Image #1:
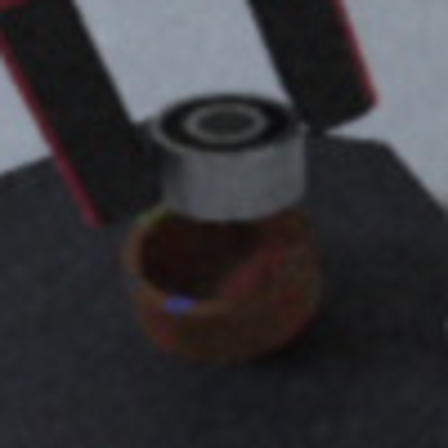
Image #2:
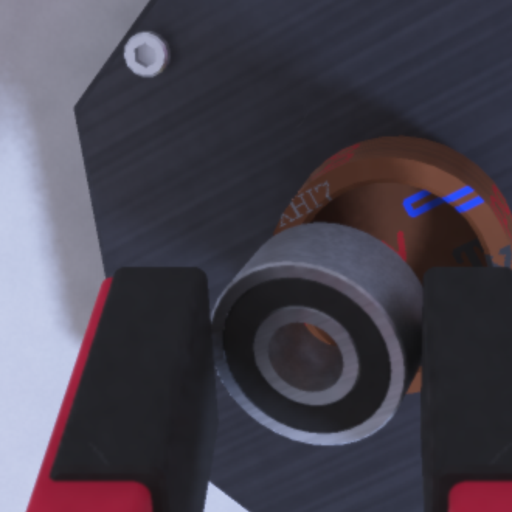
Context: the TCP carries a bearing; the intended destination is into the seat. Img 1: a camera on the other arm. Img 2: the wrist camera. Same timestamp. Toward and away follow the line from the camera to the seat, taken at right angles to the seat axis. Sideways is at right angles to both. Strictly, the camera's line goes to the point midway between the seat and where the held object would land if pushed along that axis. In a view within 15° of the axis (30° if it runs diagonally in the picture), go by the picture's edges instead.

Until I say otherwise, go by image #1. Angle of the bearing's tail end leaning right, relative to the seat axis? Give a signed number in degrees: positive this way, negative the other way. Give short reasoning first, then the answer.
Leading end at [231, 183]
10 mm back along its center line: [225, 125]
If it were straight, that would be at [217, 132]
The difference has a component of 9.9 px right
At about 6.54 px/mm, that's 9.9 / 6.54 = 1.5 mm
Its tail end leans asin(1.5 / 10) = 9° that way, so its leading end points left
Answer: +9
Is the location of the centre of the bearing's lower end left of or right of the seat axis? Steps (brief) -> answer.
Leading end at [231, 183], seat at [215, 245]
Gap along the axis ≈ 10.4 mm
Pushed straight in, it lands at [244, 232]
Its miss has a component of 31.0 px right
Scale that way ≈ 6.14 px/mm
Offset = 31.0 / 6.14 = 5.0 mm
Answer: Right
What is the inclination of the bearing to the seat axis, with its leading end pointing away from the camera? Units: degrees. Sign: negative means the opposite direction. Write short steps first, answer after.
Leading end at [231, 183]
10 mm back along its center line: [225, 125]
If it were straight, that would be at [217, 132]
The difference has a component of 6.4 px farther from the camera
At about 3.95 px/mm, that's 6.4 / 3.95 = 1.6 mm
Its tail end leans asin(1.6 / 10) = 9° that way, so its leading end points closer to the camera
Answer: -9
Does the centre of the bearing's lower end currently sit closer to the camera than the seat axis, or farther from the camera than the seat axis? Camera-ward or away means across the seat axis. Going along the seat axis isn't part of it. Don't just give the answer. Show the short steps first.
Image #1: leading end at [231, 183], seat at [215, 245]
Image #2: leading end at [335, 313], seat at [389, 279]
Let g be the gap along the axis, d the offset away from image #1's camera, and s the offset to the right in image #1
s ≈ 5.1 mm
In image #1 it looks 8.8 mm out along the axis: 0.76 g + 0.65 d - 0.01 s = 8.8
In image #2 it looks 6.1 mm out along the axis: 0.35 g + 0.91 d + 0.23 s = 6.1
Solving: g = 10.5 mm, d = 1.4 mm
Answer: Farther
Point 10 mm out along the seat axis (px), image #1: [201, 198]
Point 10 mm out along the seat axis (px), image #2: [379, 306]
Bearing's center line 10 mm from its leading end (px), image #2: [306, 355]
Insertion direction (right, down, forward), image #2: [0.13, -0.30, 0.94]
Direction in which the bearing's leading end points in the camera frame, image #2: [0.29, -0.43, 0.85]
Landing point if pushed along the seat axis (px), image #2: [349, 284]
